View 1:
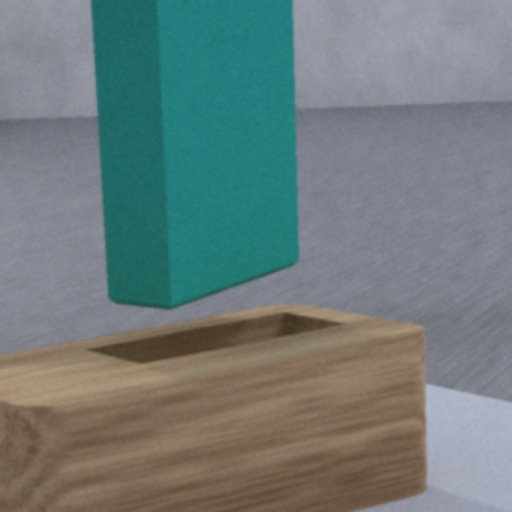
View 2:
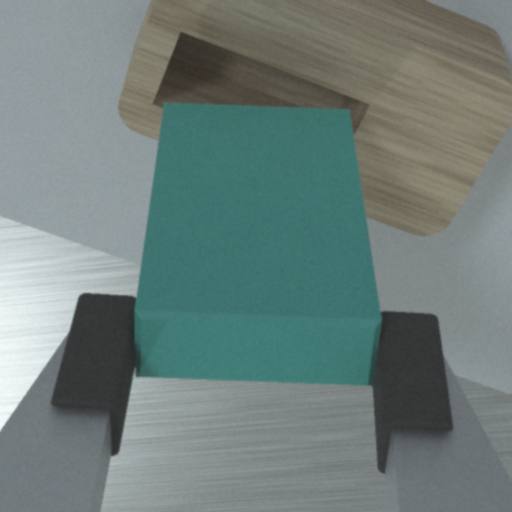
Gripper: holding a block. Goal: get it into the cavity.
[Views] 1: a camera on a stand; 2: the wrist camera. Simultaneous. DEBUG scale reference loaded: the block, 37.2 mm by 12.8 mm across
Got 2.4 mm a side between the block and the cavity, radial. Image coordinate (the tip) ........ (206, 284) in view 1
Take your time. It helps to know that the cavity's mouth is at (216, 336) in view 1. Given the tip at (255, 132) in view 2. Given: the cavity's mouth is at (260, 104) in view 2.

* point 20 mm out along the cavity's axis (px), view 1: (211, 217)
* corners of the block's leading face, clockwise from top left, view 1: (116, 304), (239, 261), (291, 266), (170, 310)
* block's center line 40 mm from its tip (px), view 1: (196, 41)
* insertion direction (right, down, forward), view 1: [0.07, 0.96, 0.26]
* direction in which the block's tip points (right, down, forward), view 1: [0.07, 0.95, 0.31]
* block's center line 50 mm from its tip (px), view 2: (255, 264)
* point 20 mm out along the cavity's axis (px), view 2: (257, 151)
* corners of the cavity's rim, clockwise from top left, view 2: (180, 31), (370, 104), (335, 172), (152, 104)
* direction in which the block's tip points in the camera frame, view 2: [0.03, -0.58, 0.81]
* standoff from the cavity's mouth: 8.6 mm
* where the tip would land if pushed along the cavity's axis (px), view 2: (256, 113)
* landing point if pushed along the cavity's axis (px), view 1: (209, 335)
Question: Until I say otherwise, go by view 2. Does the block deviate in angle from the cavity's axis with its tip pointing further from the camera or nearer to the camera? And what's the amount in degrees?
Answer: further, 2.1 degrees
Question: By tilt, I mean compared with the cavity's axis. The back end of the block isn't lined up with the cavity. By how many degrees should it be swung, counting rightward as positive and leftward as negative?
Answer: -2.1°
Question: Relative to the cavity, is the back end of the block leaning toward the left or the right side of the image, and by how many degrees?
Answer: Toward the right side, 2.1 degrees
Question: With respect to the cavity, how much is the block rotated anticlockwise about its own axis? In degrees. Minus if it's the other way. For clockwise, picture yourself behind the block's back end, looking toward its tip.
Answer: 19.4
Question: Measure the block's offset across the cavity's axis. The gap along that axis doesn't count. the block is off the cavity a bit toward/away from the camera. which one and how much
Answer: away, 2.1 mm
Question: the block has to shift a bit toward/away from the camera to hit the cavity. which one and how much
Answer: toward, 2.1 mm
